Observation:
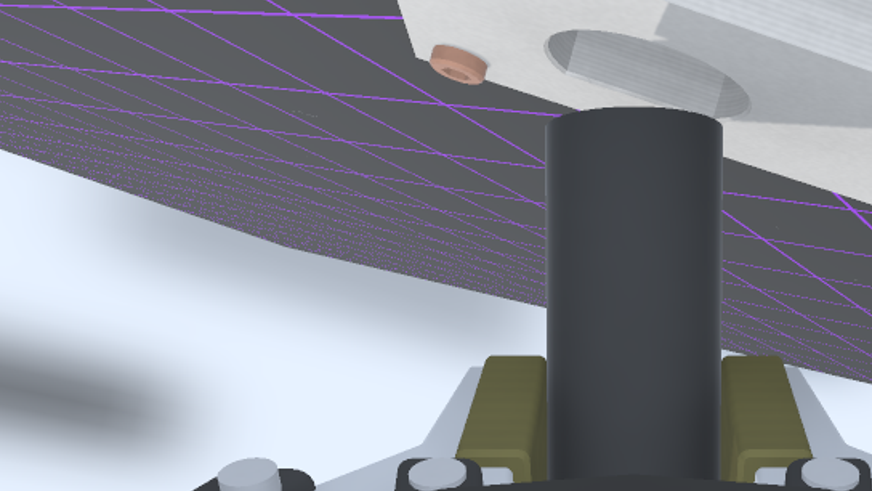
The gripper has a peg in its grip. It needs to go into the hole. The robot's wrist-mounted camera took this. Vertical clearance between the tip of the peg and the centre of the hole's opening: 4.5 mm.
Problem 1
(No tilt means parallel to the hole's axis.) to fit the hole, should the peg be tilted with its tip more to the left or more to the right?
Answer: right
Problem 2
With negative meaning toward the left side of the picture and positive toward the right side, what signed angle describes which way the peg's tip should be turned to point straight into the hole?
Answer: +16°
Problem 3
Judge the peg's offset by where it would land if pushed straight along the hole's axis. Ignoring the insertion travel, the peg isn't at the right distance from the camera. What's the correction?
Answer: Bring it closer to the camera.
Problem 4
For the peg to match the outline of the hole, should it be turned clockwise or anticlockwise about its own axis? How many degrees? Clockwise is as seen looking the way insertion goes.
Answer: 7° clockwise
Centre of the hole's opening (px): (647, 80)
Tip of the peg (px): (633, 130)
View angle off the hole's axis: 73°
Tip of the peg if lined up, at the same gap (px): (635, 124)
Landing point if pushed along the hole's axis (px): (645, 87)
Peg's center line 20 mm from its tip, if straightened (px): (581, 320)
